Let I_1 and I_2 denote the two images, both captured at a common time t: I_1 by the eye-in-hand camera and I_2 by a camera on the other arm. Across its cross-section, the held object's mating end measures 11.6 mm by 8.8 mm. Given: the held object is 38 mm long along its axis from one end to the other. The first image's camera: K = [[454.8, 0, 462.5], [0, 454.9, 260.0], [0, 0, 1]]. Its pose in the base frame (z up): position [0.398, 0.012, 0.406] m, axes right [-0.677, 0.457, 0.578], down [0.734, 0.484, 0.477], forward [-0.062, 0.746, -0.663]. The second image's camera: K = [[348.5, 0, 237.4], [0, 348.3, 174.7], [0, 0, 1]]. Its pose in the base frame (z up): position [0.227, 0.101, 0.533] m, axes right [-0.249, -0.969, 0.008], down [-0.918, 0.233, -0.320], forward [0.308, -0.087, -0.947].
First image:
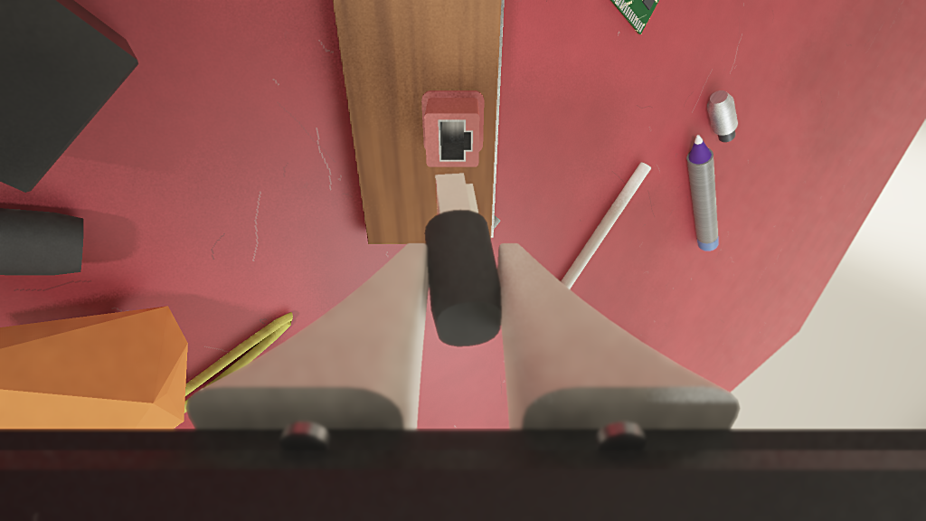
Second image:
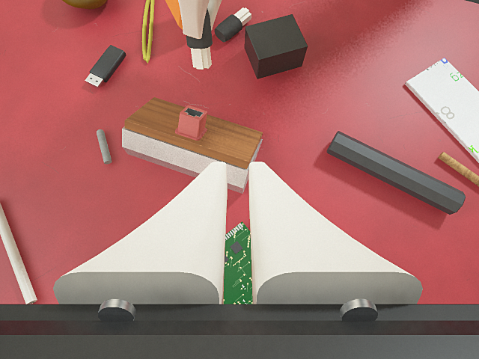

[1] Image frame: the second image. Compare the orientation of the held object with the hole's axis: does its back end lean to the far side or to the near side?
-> near side
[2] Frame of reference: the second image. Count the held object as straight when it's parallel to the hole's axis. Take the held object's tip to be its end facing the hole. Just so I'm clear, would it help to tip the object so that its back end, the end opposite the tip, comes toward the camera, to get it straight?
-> No
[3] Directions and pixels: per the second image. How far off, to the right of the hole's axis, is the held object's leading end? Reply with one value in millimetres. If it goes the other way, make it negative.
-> 2
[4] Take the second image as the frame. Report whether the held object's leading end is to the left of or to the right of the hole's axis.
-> right
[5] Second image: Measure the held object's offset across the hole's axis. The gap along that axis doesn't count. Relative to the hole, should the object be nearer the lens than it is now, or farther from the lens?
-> Farther
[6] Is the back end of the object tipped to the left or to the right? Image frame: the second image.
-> left
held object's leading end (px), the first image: (449, 192)
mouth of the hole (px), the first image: (452, 141)
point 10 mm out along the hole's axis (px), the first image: (451, 153)
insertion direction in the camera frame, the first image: [0.00, -0.58, 0.81]
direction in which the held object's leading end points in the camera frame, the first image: [-0.12, -0.75, 0.65]
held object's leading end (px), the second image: (202, 66)
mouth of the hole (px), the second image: (193, 112)
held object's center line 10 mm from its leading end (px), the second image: (200, 52)
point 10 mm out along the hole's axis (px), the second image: (195, 100)
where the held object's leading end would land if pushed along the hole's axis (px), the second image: (195, 113)
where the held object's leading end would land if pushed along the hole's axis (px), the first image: (452, 136)
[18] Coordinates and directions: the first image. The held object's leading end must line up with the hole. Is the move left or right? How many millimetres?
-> 0 mm
